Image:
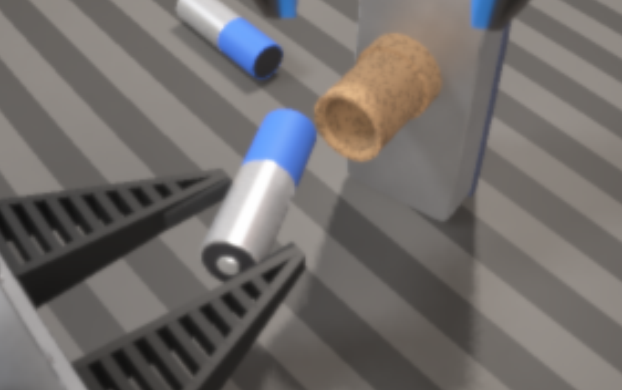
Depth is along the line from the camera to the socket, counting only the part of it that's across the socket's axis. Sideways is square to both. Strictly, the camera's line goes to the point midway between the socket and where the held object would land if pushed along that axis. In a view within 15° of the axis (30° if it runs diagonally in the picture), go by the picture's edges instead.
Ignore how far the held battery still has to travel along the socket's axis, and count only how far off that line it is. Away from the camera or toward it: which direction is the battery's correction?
Toward the camera.
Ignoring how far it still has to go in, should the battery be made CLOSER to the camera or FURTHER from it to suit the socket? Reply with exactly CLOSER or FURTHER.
CLOSER
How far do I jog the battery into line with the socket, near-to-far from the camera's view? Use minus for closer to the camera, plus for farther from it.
-11.0 mm
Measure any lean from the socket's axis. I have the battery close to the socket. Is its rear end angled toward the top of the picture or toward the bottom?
Bottom
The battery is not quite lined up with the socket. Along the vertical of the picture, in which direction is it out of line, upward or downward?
Upward
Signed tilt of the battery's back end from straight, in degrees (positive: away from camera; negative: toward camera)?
-13°
